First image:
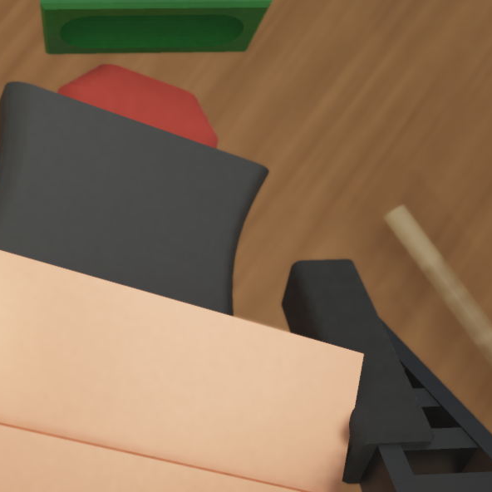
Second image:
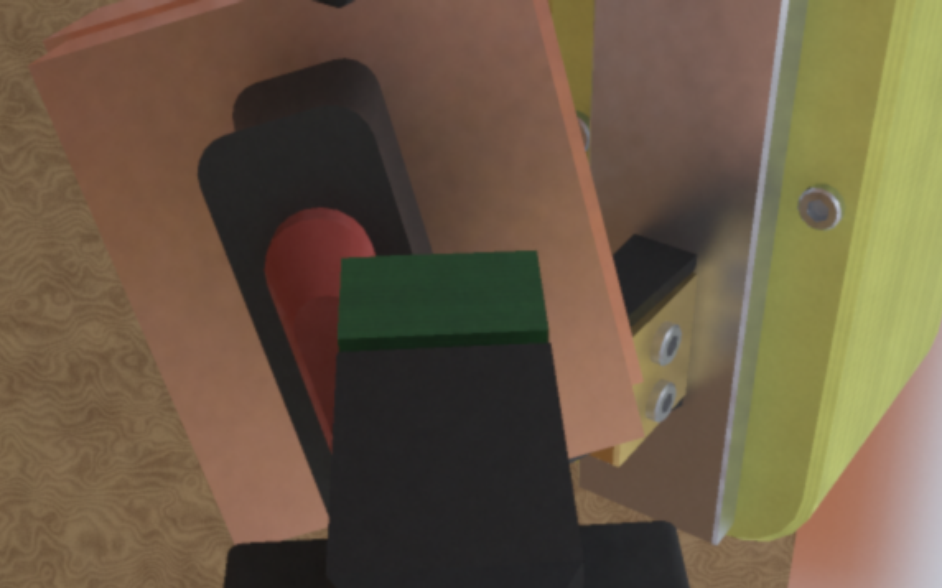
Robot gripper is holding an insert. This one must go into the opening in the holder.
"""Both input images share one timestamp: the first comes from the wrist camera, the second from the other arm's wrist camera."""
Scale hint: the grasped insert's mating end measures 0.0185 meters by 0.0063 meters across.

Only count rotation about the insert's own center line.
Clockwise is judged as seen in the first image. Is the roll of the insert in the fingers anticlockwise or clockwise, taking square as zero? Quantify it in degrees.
14.0° clockwise
